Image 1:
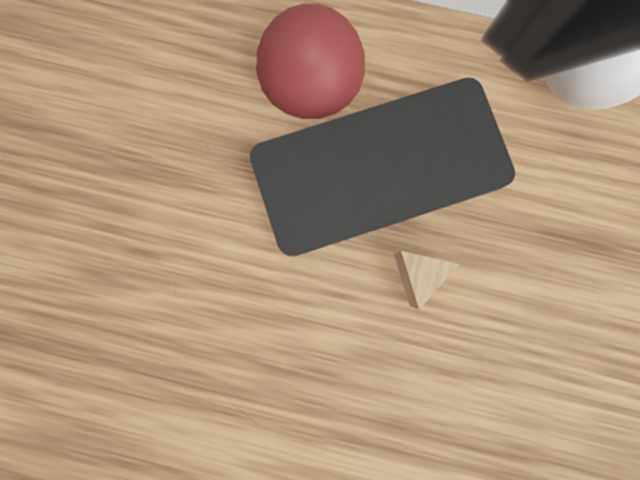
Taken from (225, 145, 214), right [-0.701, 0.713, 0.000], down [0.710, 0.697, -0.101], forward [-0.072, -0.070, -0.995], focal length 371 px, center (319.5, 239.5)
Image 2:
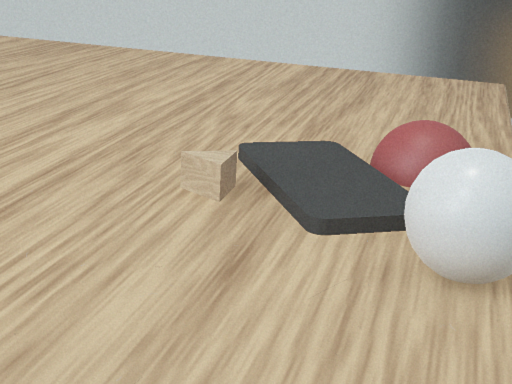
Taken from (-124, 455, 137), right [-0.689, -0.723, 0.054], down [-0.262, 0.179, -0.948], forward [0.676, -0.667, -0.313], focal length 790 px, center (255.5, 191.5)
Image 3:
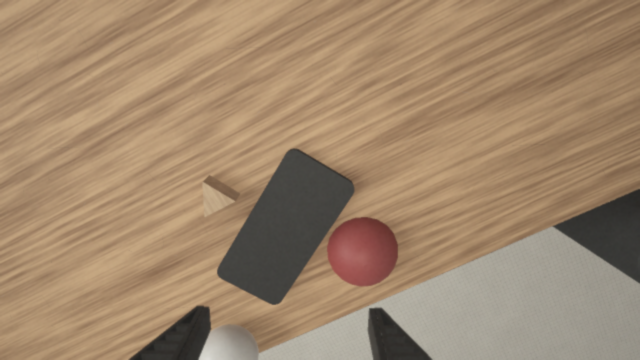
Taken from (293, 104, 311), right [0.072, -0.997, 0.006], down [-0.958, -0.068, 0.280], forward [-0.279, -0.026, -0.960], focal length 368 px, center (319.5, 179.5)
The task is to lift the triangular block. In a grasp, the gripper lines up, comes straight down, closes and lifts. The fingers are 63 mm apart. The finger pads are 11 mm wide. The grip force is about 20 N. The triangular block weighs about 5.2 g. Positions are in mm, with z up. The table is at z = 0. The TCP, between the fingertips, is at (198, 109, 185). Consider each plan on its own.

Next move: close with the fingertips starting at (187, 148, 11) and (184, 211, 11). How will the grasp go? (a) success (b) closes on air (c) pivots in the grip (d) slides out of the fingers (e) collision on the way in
a

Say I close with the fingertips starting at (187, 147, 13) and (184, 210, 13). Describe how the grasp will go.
It's held firmly, and lifts cleanly.

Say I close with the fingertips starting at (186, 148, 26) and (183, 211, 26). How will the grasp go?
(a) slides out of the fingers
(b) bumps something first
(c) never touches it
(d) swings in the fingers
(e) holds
c

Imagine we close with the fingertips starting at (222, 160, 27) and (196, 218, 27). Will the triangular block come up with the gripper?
No

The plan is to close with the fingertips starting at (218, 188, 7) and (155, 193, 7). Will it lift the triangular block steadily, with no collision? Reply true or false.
true

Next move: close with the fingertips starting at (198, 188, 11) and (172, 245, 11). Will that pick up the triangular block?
No

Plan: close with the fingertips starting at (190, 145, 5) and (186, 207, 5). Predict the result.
A finger hits the phone on the way in.
